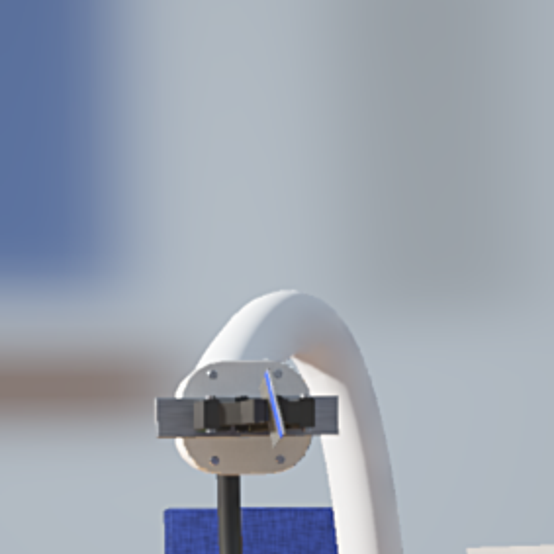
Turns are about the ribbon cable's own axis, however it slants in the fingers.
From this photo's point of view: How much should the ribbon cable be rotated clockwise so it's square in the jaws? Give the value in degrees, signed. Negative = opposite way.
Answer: 10

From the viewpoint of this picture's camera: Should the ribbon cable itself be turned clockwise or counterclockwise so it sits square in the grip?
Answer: Clockwise

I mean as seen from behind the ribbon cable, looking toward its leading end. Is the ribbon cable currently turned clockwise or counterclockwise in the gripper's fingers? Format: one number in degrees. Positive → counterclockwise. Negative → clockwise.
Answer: -10

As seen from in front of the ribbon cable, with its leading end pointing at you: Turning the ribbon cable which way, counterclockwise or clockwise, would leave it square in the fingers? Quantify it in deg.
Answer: Clockwise, 10 degrees
